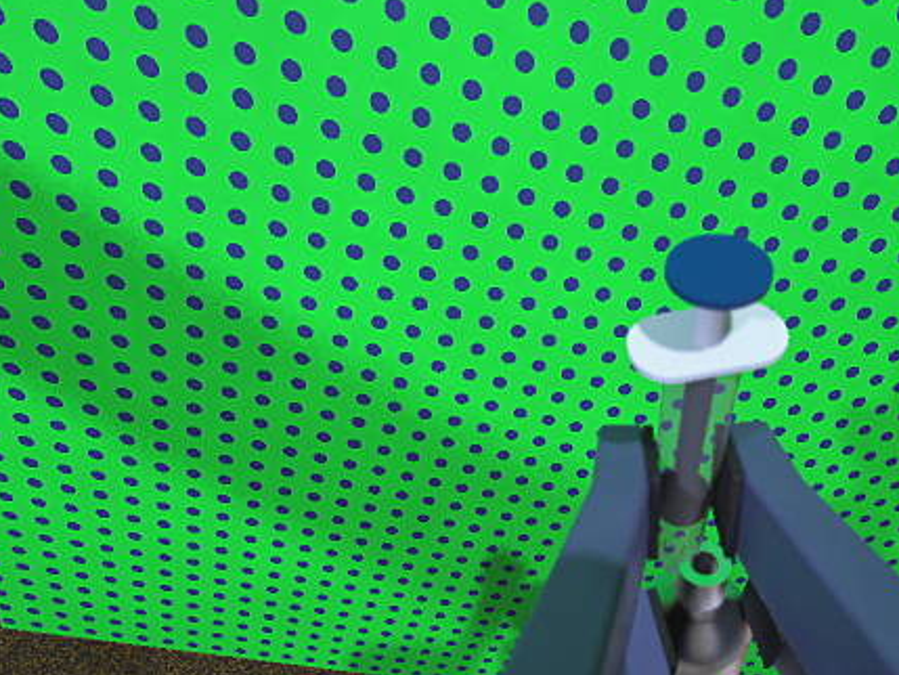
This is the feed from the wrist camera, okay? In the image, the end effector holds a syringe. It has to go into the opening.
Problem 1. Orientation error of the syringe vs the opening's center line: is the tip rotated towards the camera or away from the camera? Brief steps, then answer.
Tip at (670,566)
50 mm back along its center line: (687,462)
If it were straight, that would be at (685,445)
The difference has a component of 15.5 px towards the camera
At about 3.4 px/mm, that's 15.5 / 3.4 = 4.6 mm
Its rear end leans asin(4.6 / 50) = 5° that way, so its tip points away from the camera
So: away
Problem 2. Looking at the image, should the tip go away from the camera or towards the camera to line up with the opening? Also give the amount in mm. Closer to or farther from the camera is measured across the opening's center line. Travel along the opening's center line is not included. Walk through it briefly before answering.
Tip at (670,566), opening at (704,563)
Gap along the axis ≈ 0.4 mm
Pushed straight in, it lands at (670,567)
Its miss has a component of 10.2 px towards the camera
Scale that way ≈ 3.06 px/mm
Offset = 10.2 / 3.06 = 3.3 mm
So: away, 3.3 mm
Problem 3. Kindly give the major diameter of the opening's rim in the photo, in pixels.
29 px
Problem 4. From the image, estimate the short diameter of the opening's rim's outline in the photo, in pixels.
24 px
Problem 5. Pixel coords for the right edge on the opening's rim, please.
(718,565)
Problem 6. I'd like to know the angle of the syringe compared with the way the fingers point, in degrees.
67°
